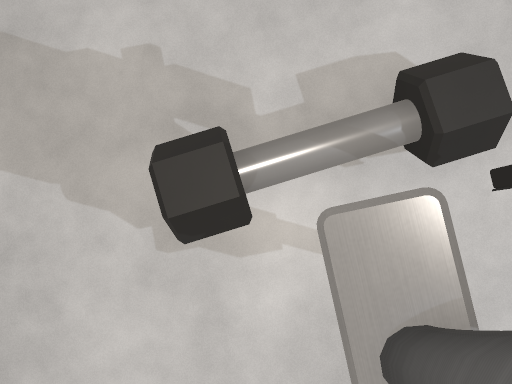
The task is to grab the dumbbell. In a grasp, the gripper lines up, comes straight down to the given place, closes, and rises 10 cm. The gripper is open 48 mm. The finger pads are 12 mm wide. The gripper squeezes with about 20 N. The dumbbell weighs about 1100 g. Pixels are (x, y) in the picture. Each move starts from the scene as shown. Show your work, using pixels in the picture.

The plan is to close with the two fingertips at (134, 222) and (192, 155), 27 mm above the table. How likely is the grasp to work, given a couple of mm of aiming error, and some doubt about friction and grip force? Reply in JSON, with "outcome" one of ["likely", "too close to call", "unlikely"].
Way in: a finger hits the dumbbell at (189, 151).
Answer: {"outcome": "unlikely"}

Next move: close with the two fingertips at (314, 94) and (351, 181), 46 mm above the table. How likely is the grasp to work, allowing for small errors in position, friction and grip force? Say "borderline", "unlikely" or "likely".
Way in: clear.
Between the pads: nothing. They close 9 mm short of it.
Answer: unlikely
